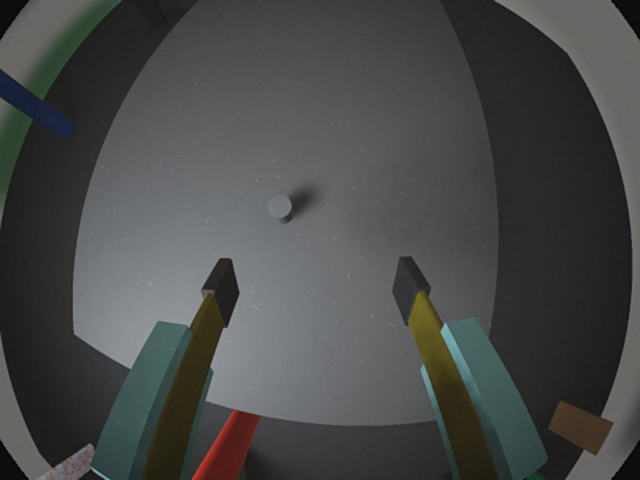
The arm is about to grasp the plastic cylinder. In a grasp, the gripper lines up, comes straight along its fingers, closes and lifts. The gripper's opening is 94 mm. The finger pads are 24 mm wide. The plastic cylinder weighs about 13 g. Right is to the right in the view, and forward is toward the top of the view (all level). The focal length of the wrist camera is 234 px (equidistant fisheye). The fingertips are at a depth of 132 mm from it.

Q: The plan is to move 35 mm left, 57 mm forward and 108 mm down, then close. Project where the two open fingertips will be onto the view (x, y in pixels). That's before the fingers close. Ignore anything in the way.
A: (240, 220) and (327, 218)

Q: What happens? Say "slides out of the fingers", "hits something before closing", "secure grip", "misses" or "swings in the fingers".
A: secure grip
